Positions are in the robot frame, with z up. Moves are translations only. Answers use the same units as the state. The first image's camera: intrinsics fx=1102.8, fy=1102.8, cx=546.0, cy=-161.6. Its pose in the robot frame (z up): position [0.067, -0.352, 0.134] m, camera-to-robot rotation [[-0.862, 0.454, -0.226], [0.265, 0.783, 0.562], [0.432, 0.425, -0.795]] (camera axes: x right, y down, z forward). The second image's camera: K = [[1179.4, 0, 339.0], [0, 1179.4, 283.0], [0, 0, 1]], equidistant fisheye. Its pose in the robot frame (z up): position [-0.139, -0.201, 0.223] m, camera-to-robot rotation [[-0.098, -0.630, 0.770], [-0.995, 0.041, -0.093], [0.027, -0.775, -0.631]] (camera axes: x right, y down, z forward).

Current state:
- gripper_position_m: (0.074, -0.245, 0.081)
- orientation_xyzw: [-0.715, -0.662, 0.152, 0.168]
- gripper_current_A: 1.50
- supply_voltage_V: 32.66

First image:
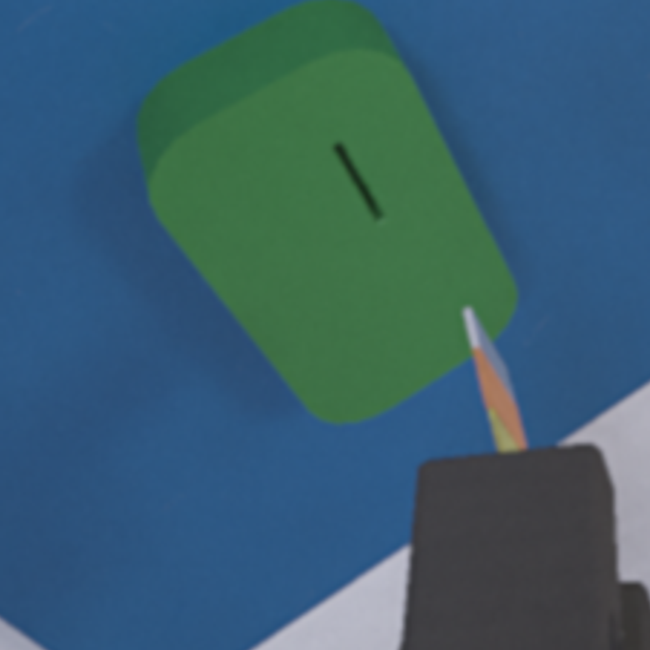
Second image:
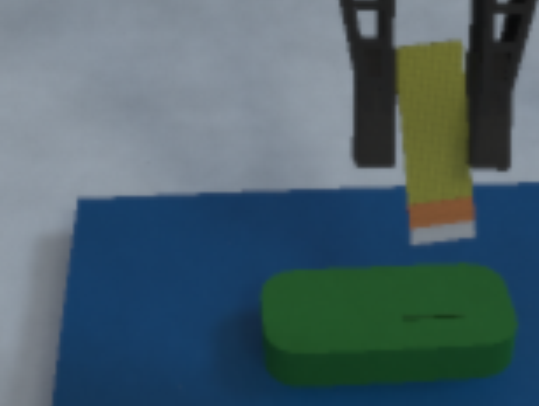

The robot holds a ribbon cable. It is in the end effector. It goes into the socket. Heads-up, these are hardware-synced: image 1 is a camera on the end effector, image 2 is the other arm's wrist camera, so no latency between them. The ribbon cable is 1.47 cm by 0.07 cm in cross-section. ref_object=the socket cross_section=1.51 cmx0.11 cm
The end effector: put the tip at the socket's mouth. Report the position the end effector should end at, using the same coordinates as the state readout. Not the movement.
(0.079, -0.246, 0.054)
